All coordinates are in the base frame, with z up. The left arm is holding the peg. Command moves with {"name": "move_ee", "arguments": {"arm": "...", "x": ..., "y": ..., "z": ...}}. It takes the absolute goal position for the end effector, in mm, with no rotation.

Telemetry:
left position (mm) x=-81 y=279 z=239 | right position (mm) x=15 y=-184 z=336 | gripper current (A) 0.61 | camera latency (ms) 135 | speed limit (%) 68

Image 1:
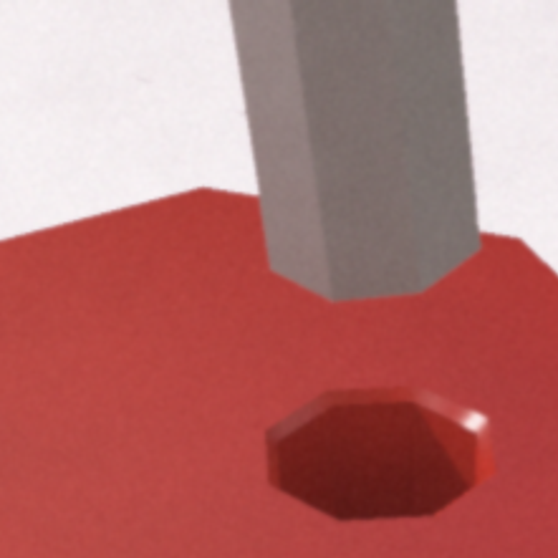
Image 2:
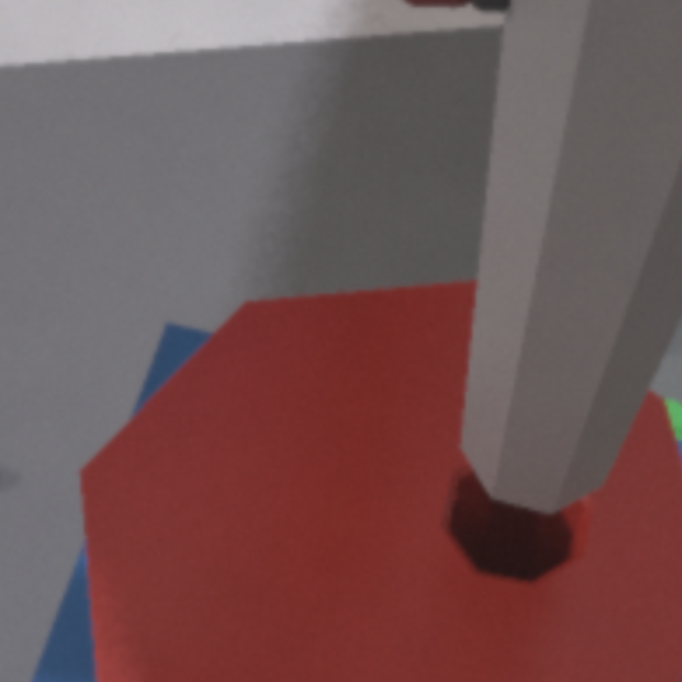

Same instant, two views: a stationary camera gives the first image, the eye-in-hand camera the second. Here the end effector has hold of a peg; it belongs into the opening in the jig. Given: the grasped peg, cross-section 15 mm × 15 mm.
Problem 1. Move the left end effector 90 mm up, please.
{"name": "move_ee", "arguments": {"arm": "left", "x": -81, "y": 279, "z": 329}}
